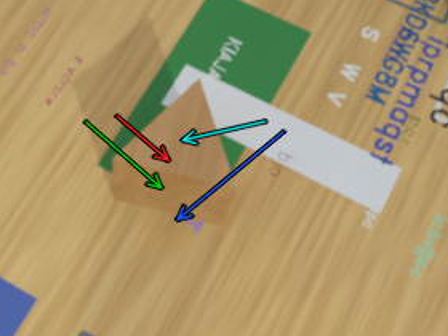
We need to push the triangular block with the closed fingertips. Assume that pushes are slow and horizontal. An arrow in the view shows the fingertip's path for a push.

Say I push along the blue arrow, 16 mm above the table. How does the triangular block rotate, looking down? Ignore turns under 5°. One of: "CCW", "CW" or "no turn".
CW
